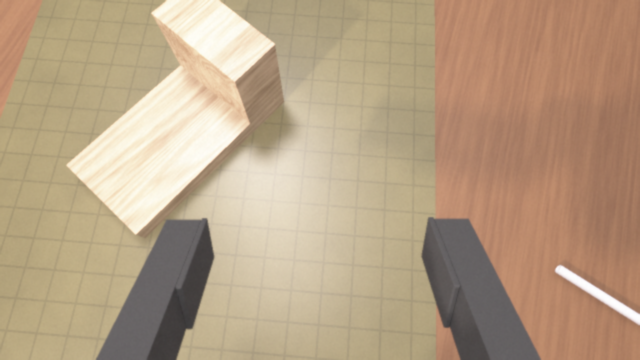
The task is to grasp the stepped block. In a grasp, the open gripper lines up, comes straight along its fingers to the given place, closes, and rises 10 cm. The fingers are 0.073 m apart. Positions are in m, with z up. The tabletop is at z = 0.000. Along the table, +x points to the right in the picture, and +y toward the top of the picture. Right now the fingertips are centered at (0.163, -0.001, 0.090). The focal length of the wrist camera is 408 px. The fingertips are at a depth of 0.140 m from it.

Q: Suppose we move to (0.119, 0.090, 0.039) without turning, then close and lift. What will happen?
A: It slips out as the fingers close.

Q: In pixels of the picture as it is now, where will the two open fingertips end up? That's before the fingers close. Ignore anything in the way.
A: (166, 83) and (303, 83)

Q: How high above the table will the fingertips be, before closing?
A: 0.039 m
